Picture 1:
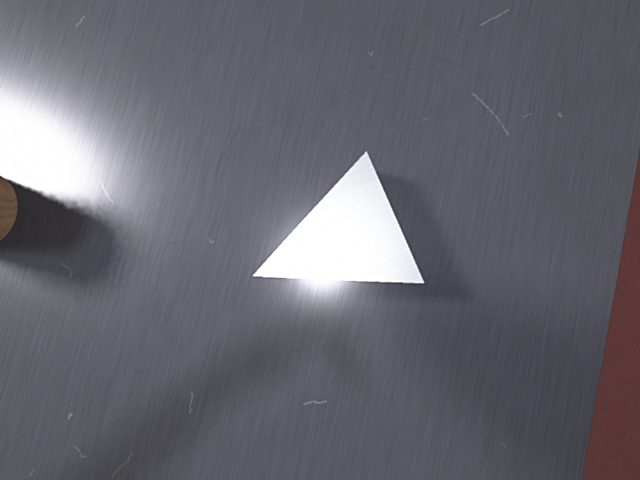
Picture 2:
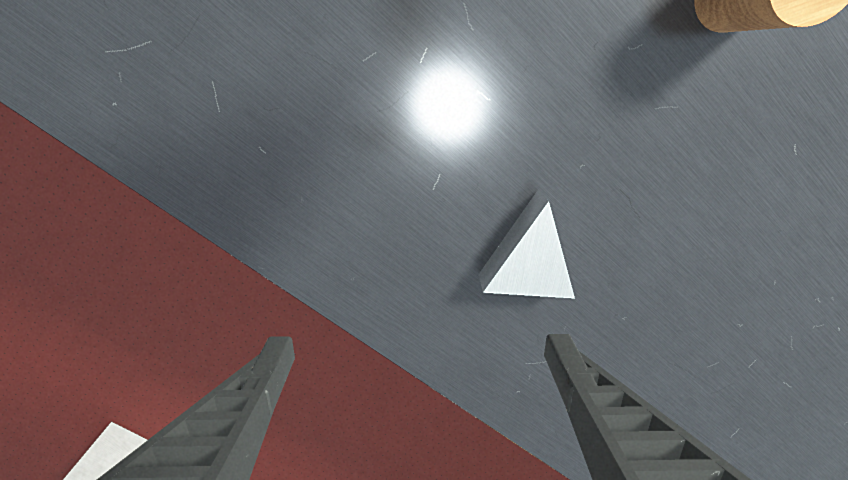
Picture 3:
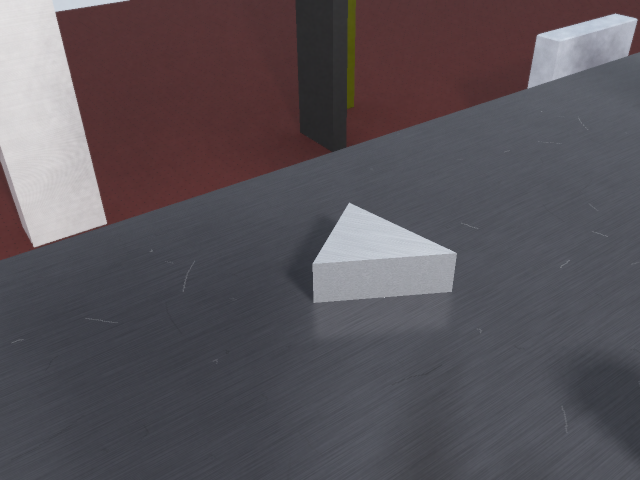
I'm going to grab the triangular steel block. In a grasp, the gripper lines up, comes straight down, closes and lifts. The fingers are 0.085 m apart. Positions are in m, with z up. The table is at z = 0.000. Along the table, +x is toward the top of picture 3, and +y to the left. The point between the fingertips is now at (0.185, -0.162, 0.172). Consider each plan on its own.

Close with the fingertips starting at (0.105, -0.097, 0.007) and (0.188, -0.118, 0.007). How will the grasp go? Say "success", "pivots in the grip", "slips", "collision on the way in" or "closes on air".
collision on the way in

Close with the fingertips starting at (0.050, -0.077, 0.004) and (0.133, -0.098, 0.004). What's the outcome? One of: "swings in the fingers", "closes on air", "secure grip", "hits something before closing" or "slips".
hits something before closing
